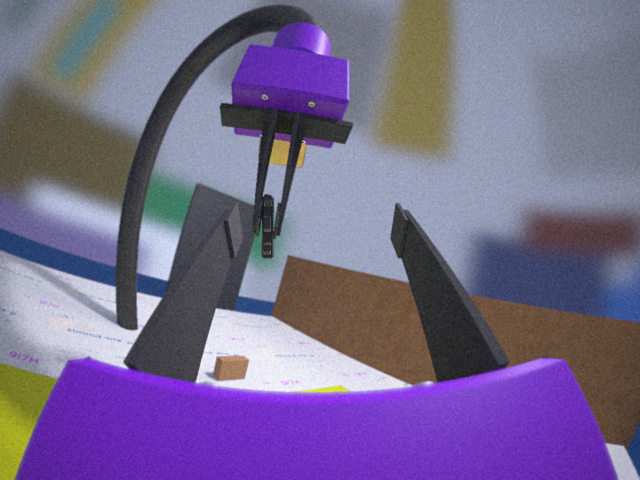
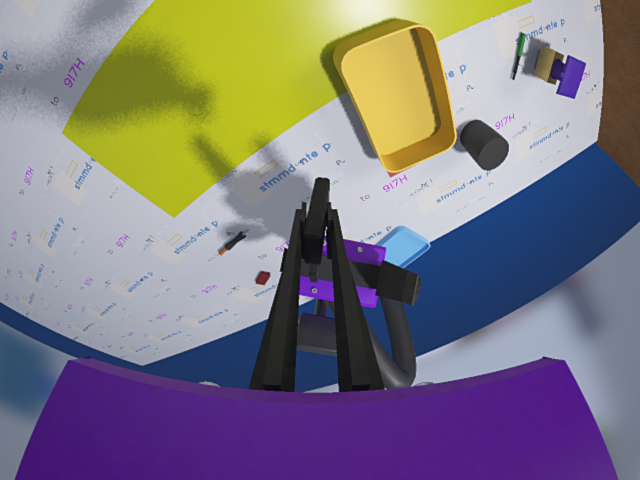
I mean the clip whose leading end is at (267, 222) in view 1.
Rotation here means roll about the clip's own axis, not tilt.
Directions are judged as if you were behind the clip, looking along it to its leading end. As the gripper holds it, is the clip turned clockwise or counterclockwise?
Clockwise

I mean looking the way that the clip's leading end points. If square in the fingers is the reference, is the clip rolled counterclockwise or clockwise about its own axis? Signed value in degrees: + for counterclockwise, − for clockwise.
-7.4

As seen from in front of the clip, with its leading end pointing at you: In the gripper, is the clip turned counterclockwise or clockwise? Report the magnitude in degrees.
Counterclockwise, 7.4 deg

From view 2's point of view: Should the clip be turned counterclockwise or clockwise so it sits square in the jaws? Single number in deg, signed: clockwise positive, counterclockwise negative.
-7.4
